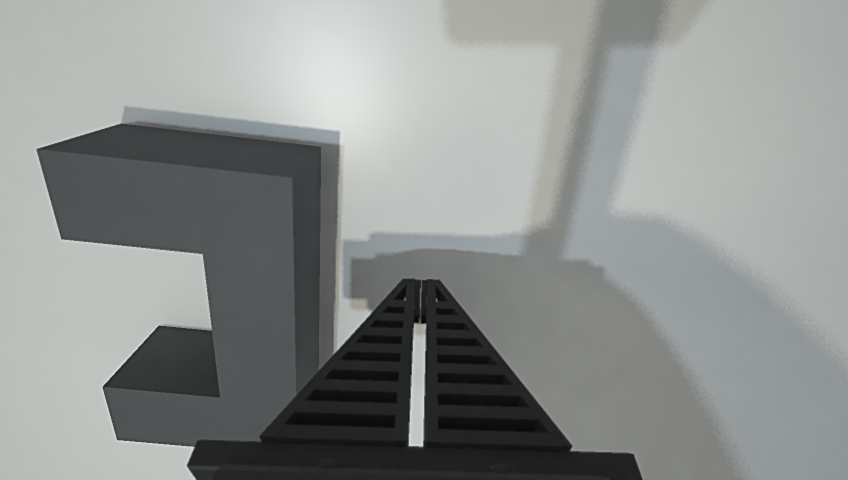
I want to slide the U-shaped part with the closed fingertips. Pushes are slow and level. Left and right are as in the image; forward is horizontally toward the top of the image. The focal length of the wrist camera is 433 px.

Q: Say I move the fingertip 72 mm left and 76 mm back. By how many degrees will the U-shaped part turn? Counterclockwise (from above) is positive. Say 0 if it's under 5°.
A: -21

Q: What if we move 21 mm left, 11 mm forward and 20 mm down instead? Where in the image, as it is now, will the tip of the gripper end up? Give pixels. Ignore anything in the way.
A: (365, 226)
